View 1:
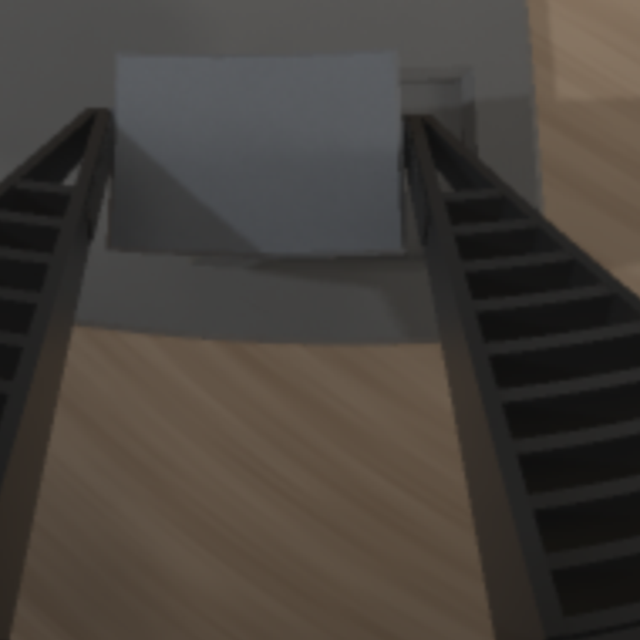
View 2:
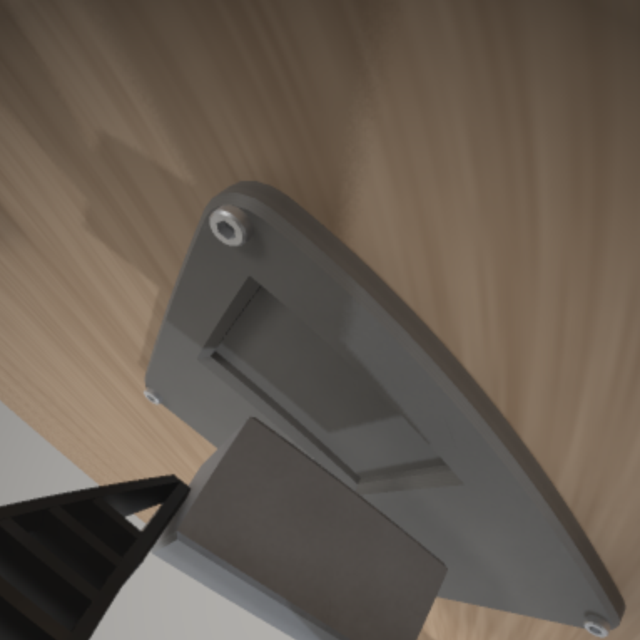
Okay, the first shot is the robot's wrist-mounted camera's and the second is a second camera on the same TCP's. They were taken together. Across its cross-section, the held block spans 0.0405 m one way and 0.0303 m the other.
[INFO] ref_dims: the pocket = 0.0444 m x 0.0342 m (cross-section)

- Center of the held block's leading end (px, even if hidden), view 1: (270, 167)
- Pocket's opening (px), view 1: (337, 167)
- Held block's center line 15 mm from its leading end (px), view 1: (258, 157)
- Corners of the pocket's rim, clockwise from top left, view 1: (214, 74), (462, 76), (469, 257), (200, 254)
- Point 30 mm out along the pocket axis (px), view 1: (340, 130)
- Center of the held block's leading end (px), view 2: (317, 508)
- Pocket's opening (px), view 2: (315, 409)
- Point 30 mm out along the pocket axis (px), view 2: (219, 537)
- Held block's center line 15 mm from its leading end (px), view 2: (277, 580)
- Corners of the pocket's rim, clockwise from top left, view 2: (255, 289), (450, 477), (353, 489), (205, 361)
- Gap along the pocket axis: 15.8 mm
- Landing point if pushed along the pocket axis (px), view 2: (363, 443)
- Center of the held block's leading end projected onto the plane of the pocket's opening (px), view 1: (274, 183)
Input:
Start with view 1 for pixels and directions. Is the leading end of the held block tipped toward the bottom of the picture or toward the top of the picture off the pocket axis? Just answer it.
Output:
Up
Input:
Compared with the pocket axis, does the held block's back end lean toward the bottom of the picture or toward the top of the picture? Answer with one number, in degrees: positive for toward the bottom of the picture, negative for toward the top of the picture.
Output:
+6
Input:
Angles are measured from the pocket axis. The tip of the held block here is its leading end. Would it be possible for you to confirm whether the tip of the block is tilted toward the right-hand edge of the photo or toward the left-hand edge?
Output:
It is tilted toward the right-hand edge.
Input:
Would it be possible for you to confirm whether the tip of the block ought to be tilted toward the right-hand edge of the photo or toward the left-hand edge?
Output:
It ought to be tilted toward the left-hand edge.
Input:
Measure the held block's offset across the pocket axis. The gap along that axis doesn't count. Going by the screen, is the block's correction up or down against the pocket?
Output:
The correction is up on the screen.
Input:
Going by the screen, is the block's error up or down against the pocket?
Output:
The error is down on the screen.
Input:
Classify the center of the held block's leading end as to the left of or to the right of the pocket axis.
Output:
Left
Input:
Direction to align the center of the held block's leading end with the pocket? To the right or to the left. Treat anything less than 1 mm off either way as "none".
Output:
Right
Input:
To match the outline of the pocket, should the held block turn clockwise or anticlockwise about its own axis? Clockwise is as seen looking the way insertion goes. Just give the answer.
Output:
Clockwise
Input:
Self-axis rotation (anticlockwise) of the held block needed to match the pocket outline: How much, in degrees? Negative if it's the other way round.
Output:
-2
